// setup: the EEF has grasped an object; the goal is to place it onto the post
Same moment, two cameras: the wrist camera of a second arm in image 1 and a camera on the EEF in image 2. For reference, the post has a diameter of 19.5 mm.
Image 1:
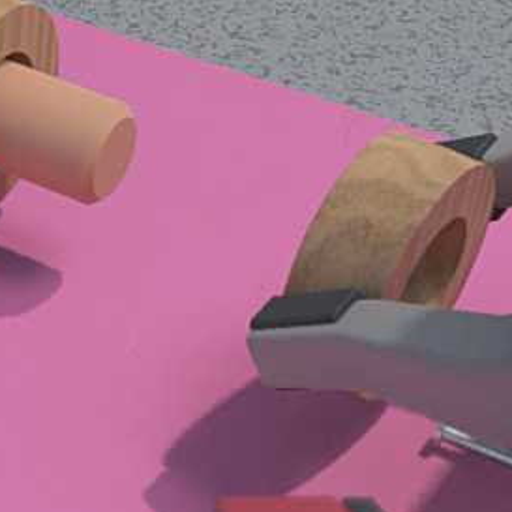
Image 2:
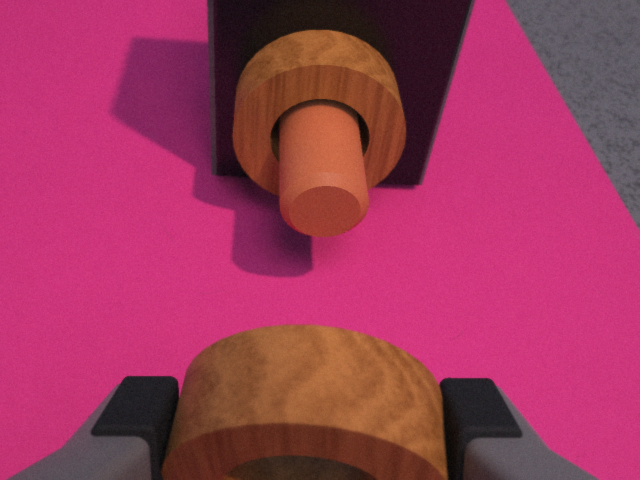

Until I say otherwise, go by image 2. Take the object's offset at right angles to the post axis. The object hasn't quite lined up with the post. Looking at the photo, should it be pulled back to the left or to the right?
It should be pulled back to the right.

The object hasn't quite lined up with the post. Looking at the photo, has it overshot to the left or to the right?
It has overshot to the left.

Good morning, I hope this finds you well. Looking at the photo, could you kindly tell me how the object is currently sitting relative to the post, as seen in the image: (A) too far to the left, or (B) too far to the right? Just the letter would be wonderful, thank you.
A

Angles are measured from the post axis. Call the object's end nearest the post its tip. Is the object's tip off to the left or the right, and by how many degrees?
The right, 6°

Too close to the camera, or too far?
Too close.
